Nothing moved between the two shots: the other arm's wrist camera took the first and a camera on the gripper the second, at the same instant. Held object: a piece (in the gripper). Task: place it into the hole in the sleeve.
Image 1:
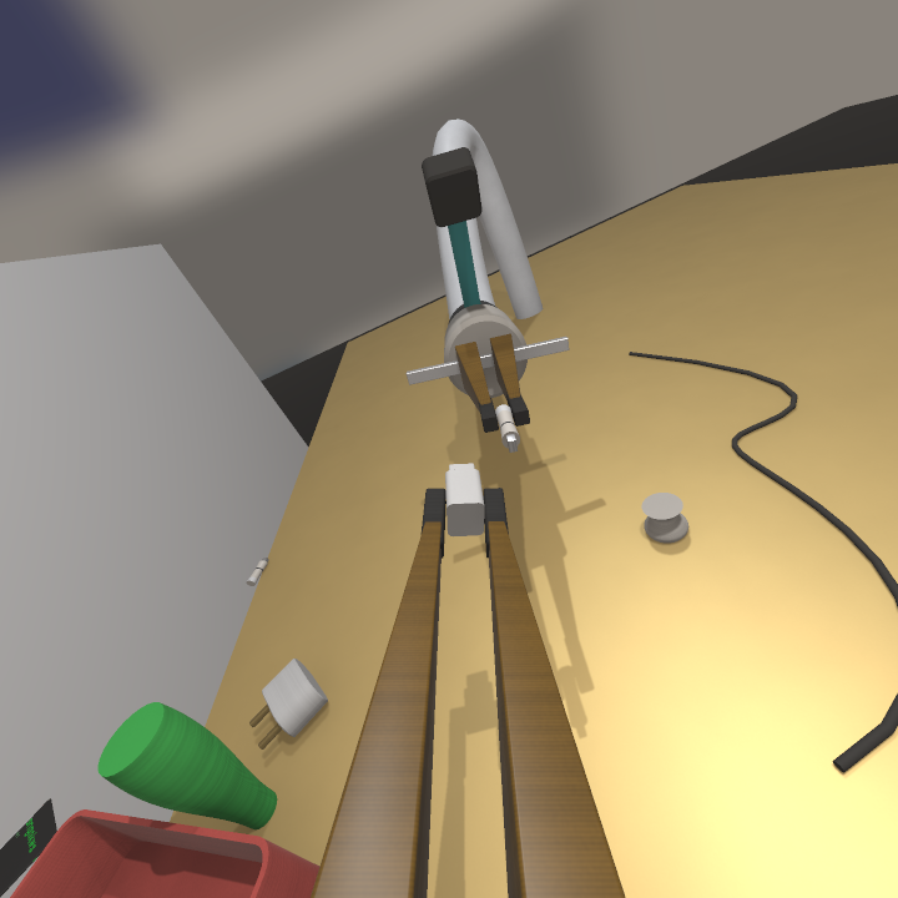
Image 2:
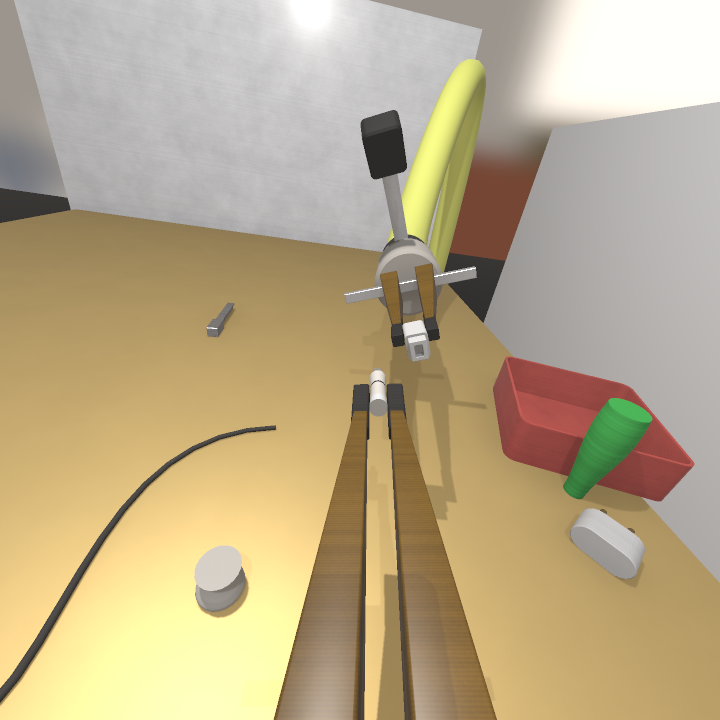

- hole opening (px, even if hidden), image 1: [461, 475]
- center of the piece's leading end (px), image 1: [512, 446]
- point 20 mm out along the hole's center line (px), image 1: [458, 446]
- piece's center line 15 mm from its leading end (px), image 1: [507, 427]
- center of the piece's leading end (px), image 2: [377, 373]
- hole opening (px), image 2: [419, 350]
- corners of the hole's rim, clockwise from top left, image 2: [414, 346], [422, 344], [424, 355], [416, 357]
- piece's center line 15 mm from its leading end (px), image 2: [378, 390]
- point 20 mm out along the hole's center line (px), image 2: [424, 369]
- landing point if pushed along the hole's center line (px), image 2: [377, 357]
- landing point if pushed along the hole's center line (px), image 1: [520, 471]

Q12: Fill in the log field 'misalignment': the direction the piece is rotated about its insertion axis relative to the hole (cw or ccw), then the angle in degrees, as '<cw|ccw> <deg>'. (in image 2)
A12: cw 11

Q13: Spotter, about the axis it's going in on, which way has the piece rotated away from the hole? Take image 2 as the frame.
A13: Clockwise

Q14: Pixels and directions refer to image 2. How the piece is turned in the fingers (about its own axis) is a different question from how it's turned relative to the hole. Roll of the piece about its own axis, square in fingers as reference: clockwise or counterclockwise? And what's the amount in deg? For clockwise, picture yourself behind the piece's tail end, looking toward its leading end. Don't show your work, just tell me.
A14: 0°

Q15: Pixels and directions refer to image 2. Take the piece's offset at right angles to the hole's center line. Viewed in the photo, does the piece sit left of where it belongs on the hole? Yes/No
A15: Yes

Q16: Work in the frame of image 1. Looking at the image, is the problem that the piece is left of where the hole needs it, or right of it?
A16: It's right of it.

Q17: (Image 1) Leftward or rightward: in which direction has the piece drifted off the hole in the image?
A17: Rightward
